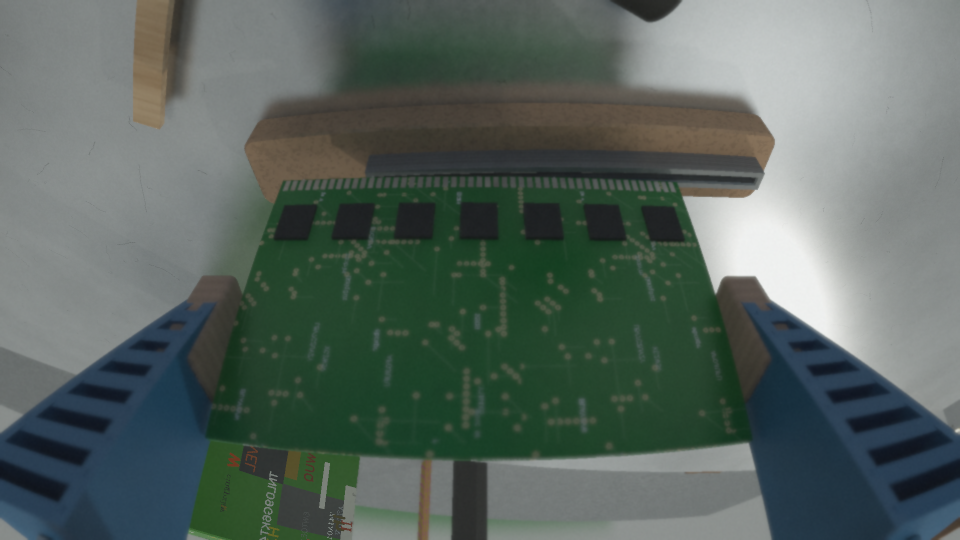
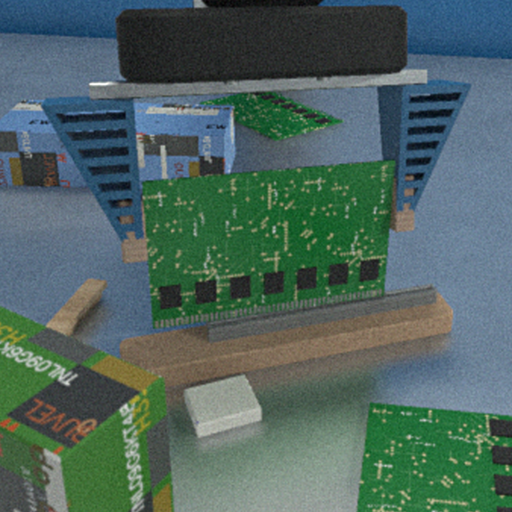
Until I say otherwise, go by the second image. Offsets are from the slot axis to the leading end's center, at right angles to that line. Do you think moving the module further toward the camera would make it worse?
Yes

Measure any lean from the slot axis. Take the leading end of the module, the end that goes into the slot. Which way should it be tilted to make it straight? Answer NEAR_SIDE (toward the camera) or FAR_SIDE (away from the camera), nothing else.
NEAR_SIDE

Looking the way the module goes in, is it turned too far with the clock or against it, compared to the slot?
With it

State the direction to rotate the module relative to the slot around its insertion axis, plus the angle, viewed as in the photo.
counterclockwise, 2.0°

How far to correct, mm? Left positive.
-23 mm

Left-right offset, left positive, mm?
23 mm

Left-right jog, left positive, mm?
-23 mm
